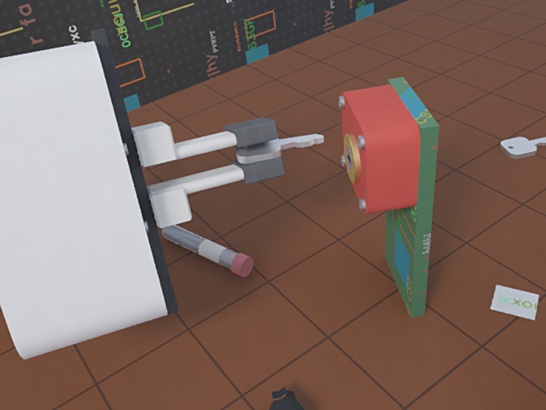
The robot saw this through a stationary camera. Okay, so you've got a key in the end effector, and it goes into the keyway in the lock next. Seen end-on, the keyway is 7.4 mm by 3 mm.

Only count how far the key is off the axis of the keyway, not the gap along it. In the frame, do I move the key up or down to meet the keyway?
down
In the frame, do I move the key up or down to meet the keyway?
down
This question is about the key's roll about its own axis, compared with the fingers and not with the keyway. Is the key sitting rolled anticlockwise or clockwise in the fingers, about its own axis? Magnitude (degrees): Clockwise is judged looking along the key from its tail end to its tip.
Hard to tell from this view: somewhere between 35° clockwise and 3° clockwise. I'd look again from closer, or from another side.
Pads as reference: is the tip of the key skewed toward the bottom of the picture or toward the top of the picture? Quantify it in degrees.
Down, 3°
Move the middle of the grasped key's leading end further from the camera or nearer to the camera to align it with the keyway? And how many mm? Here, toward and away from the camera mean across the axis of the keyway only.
Unclear from this view: probably between 14.0 mm nearer and 2.0 mm nearer. A closer look or another angle would help.
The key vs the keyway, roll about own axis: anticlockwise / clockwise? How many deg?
Hard to tell from this view: probably between 1° clockwise and 31° anticlockwise. A closer look or another angle would help.
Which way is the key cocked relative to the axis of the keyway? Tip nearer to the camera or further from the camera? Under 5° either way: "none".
none
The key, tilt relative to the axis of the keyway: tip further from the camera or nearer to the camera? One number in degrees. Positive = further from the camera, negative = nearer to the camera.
1
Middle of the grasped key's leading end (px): (323, 138)
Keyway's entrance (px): (349, 158)
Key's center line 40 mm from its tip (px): (241, 150)
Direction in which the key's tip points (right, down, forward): [0.99, -0.15, 0.04]
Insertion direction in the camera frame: [0.99, -0.16, 0.03]
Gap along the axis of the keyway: 10.2 mm
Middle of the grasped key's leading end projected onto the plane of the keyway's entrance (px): (344, 135)
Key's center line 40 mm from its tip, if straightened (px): (241, 152)
